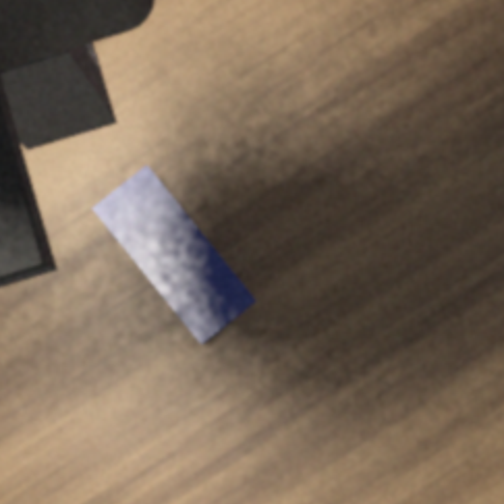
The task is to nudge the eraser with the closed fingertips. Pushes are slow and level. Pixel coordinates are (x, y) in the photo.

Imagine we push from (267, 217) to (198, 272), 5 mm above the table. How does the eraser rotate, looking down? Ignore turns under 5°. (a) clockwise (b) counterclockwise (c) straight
a
